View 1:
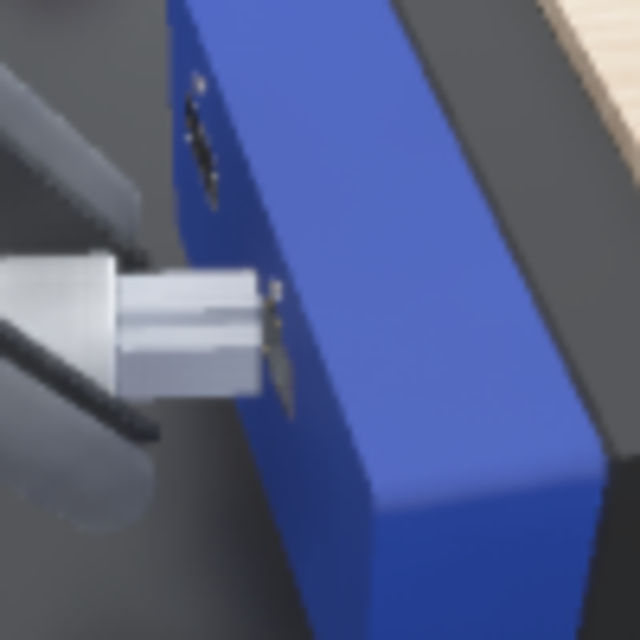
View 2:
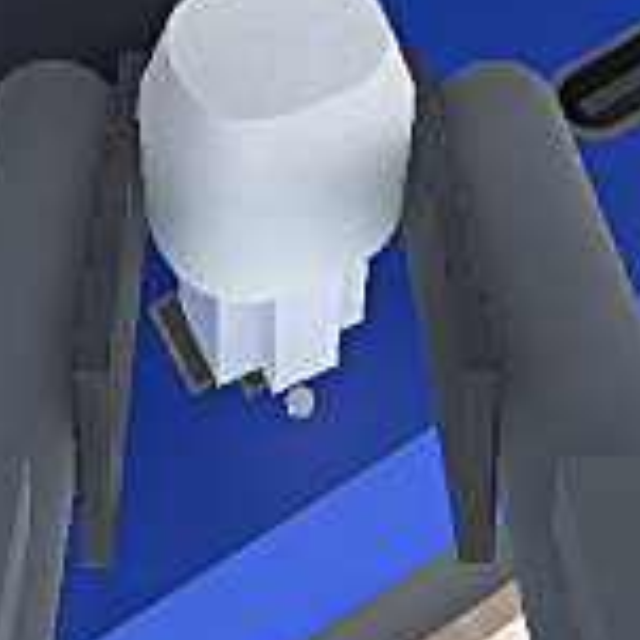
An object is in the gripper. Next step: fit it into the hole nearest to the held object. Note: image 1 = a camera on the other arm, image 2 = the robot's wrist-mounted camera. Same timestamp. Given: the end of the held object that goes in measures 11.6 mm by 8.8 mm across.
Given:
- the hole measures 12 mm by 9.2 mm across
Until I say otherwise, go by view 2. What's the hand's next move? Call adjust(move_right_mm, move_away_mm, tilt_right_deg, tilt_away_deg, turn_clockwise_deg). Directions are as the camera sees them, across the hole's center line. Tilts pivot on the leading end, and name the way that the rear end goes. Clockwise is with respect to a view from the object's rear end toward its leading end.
adjust(-1.6, 2.2, -9, -2, -2)

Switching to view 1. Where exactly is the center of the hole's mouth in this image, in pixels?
(275, 355)

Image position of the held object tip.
(259, 331)

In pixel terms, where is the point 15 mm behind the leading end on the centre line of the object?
(118, 337)

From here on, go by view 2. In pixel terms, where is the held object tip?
(271, 316)

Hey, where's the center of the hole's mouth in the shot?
(245, 305)

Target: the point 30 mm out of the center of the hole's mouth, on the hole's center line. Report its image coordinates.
(174, 85)

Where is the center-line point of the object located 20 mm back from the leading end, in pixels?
(274, 154)

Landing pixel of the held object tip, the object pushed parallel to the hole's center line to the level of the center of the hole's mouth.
(274, 325)

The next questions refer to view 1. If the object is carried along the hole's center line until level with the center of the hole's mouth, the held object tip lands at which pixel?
(273, 329)

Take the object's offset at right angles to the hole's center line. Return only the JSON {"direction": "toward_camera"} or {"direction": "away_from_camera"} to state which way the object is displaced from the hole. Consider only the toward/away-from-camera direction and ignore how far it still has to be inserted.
{"direction": "toward_camera"}
